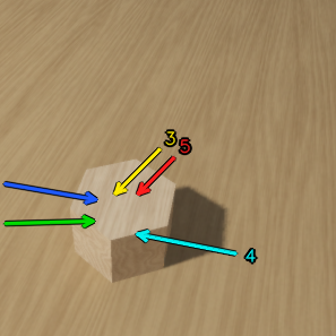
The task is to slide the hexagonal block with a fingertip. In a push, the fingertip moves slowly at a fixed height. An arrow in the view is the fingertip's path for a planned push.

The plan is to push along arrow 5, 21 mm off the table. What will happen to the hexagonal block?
It slides along with almost no turn.
